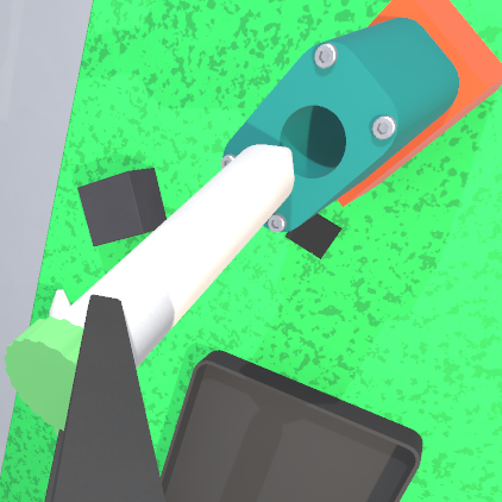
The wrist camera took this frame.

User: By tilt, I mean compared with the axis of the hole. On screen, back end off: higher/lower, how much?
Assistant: Lower, 9°
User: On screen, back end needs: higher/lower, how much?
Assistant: Higher, 9°
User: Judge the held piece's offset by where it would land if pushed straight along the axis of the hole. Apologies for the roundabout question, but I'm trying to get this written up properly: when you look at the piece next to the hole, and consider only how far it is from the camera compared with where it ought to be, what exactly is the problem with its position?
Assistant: It's too far from the camera
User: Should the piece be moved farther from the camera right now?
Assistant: No
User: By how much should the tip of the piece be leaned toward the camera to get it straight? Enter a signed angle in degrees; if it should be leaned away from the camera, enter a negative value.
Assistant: 2°
